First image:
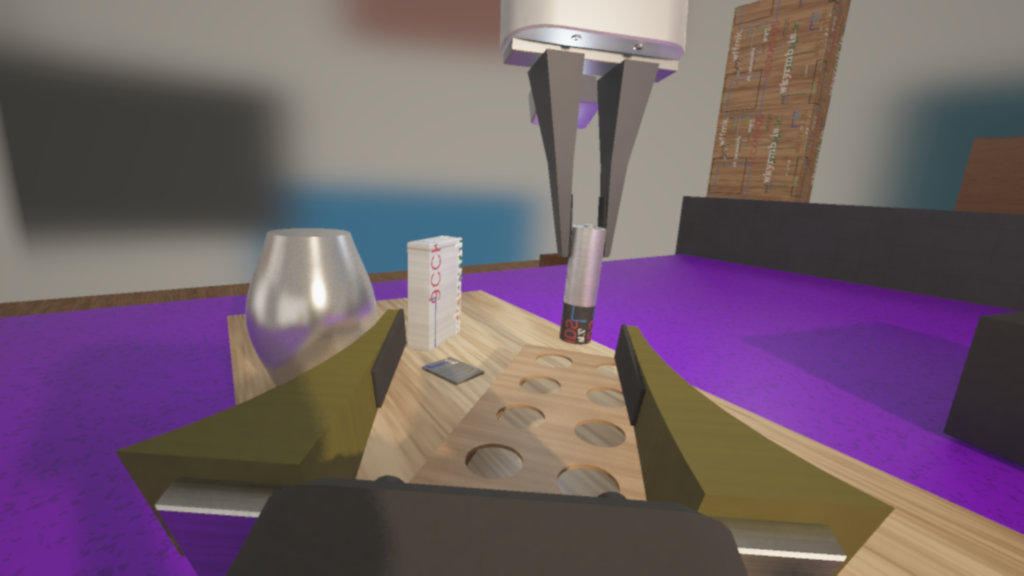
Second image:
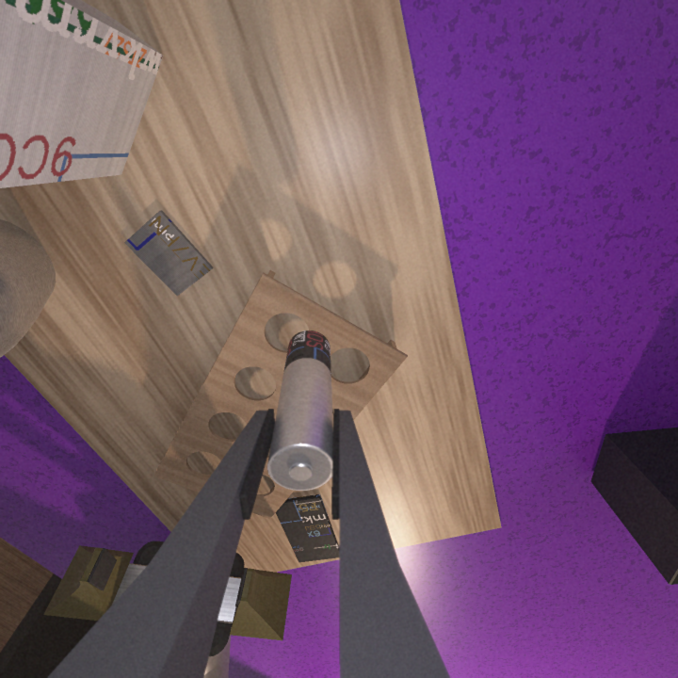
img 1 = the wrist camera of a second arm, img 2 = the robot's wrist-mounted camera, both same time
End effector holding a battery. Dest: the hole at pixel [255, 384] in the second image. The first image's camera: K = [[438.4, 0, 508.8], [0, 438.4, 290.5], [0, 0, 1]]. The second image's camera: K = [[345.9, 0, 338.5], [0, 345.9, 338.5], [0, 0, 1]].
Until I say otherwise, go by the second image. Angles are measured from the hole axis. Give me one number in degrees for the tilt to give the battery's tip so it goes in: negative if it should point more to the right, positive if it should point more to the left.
-2°

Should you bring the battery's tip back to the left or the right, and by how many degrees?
The right, 2°

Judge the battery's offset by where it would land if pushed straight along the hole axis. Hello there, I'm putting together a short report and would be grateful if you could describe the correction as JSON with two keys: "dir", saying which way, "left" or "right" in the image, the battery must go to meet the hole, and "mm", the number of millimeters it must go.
{"dir": "left", "mm": 20.0}

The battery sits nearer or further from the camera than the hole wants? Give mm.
Nearer, 35.8 mm.

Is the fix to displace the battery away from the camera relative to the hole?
Yes
